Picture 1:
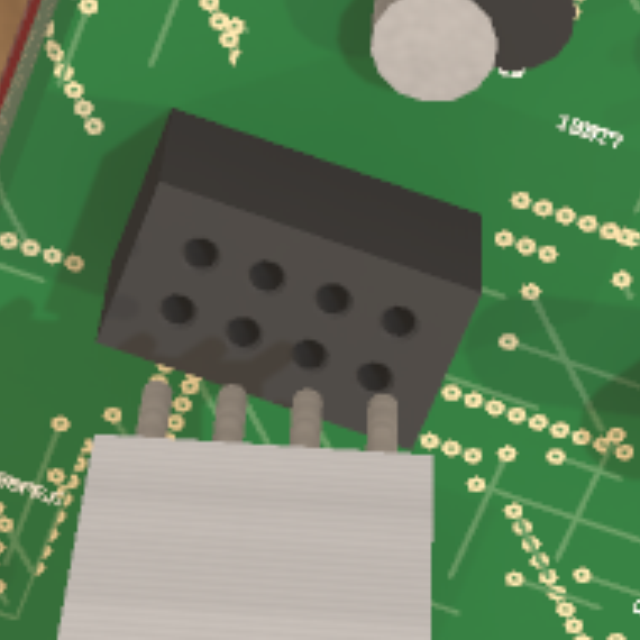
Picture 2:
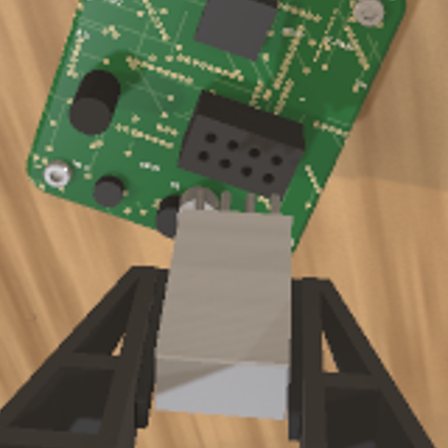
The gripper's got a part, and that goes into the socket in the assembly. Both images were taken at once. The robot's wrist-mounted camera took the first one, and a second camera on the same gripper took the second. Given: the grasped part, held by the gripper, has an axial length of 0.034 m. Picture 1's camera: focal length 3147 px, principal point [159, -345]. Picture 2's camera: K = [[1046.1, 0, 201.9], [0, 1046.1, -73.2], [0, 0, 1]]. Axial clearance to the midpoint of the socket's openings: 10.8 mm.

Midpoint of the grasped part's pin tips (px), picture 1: [269, 431]
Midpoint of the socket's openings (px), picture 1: [287, 317]
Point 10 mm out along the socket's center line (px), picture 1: [276, 434]
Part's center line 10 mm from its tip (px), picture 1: [256, 564]
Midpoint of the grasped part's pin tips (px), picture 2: [238, 206]
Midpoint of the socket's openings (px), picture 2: [240, 159]
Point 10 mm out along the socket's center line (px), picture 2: [236, 198]
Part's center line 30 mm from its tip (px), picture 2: [223, 363]
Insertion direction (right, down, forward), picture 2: [0.09, -0.35, 0.93]
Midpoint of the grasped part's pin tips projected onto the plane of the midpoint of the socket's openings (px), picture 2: [242, 163]
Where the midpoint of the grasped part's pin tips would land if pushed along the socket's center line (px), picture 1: [281, 305]
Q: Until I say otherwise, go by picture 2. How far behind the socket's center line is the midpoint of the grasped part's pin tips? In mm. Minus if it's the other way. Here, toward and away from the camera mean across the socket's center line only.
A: +1
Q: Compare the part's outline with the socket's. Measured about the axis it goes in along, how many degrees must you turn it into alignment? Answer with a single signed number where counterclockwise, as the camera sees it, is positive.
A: -18 degrees
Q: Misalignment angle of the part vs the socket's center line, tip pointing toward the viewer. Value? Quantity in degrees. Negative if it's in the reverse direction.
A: 0
